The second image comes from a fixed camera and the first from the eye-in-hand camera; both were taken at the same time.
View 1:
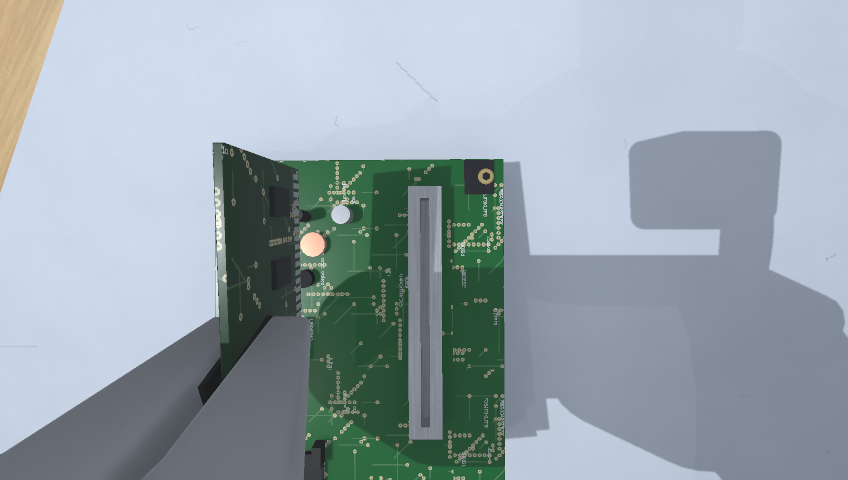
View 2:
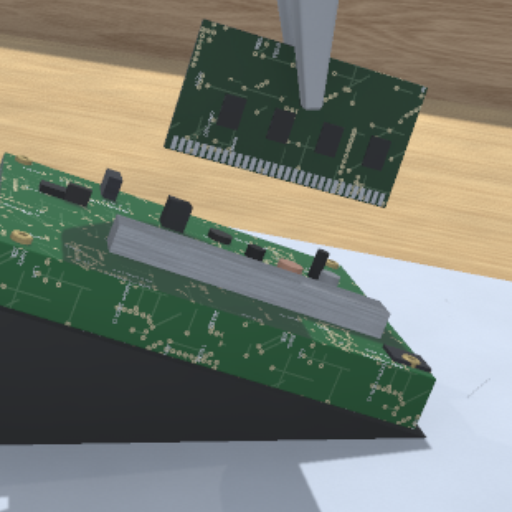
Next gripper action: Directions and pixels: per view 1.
Swing the held object's tail end 2.1° to the left and 4.2° toward the top of the picture, pivoting on its leading end. Move the held object 30 mm to the right and 5 mm toward the bottom of the picture. Then slide it straight in.
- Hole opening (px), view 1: (425, 312)
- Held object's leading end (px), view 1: (298, 304)
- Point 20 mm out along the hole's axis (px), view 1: (424, 328)
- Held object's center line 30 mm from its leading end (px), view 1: (242, 348)
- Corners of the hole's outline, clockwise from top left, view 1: (420, 199), (429, 198), (430, 426), (421, 426)
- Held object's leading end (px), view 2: (276, 178)
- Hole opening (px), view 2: (256, 264)
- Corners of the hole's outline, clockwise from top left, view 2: (132, 222), (370, 301), (373, 304), (133, 225)
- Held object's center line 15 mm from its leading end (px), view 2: (294, 126)
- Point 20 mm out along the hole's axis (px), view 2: (286, 190)
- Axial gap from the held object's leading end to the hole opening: 17 mm
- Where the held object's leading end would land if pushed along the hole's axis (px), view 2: (253, 236)
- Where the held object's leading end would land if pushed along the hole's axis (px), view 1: (318, 294)
